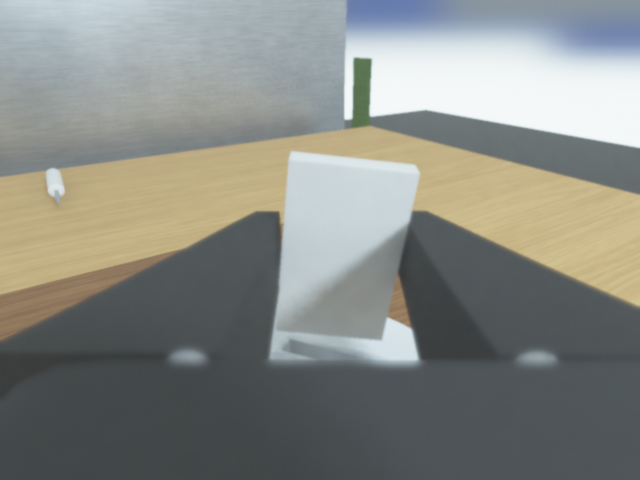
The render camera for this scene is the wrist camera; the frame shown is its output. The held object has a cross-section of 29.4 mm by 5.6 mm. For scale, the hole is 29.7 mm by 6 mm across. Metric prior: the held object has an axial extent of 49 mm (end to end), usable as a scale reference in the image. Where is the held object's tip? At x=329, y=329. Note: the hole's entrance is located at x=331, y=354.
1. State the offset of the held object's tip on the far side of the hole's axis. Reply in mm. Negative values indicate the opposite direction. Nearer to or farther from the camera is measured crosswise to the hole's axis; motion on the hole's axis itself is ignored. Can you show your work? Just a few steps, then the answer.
Tip at x=329, y=329, hole at x=331, y=354
Gap along the axis ≈ 10.2 mm
Pushed straight in, it lands at x=329, y=358
Its miss has a component of 3.6 px closer to the camera
Scale that way ≈ 2.29 px/mm
Offset = 3.6 / 2.29 = 1.6 mm
Answer: -1.6
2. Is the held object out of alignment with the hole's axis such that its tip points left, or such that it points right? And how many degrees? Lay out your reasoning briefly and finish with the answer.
Tip at x=329, y=329
30 mm back along its center line: x=343, y=235
If it were straight, that would be at x=328, y=232
The difference has a component of 14.2 px right
At about 4.01 px/mm, that's 14.2 / 4.01 = 3.5 mm
Its top leans asin(3.5 / 30) = 7° that way, so its tip points left
Answer: Left, 7°
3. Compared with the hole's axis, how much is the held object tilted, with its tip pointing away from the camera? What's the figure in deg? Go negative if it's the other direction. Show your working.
Tip at x=329, y=329
30 mm back along its center line: x=343, y=235
If it were straight, that would be at x=328, y=232
The difference has a component of 2.3 px closer to the camera
At about 1.66 px/mm, that's 2.3 / 1.66 = 1.4 mm
Its top leans asin(1.4 / 30) = 3° that way, so its tip points farther from the camera
Answer: +3
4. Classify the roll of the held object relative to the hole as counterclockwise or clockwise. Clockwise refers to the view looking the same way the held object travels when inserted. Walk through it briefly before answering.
Across its tip, its midline runs from x=276, y=324 to x=380, y=334
Matched to the hole, that would run from x=282, y=313 to x=379, y=347
So it's rolled about 21° counterclockwise
Answer: Counterclockwise
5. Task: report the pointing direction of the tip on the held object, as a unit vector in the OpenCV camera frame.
[-0.10, 0.88, 0.47]
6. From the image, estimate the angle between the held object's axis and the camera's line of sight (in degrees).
51°
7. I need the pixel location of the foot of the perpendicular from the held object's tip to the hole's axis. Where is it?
x=331, y=326
